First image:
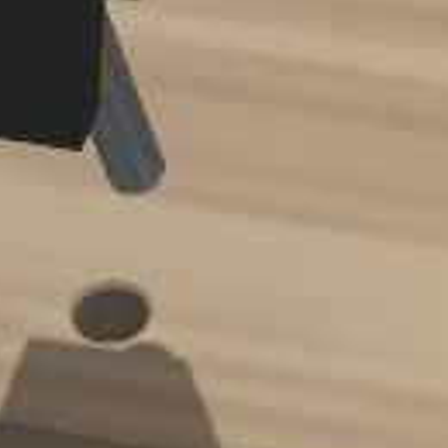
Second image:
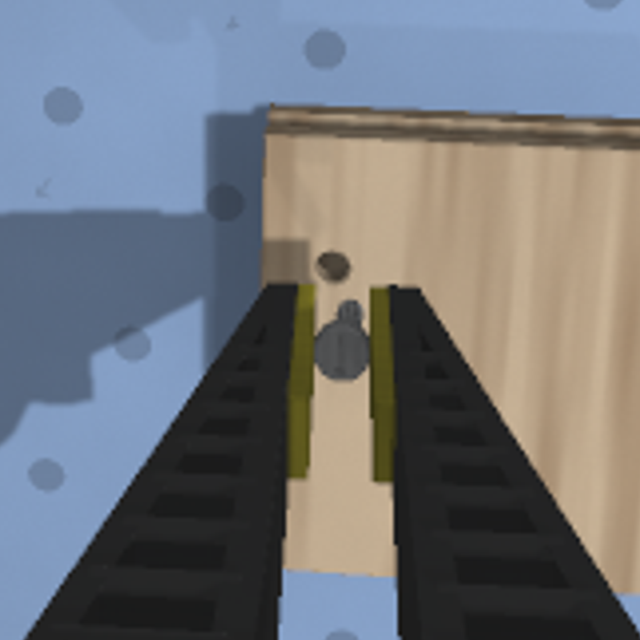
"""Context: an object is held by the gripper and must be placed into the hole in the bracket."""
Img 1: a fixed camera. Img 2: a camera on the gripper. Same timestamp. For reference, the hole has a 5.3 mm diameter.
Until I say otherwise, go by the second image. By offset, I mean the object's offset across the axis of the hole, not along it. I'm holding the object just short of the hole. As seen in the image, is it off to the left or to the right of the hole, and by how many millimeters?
To the right, 3 mm

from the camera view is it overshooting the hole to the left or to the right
to the right

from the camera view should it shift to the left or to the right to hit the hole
to the left

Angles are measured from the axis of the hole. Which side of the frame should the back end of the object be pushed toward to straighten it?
Right

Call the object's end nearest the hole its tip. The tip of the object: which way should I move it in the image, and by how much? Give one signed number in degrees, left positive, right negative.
4°

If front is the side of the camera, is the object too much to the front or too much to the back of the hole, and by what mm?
Too much to the back, 2 mm.

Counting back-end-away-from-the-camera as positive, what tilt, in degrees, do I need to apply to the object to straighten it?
11 degrees
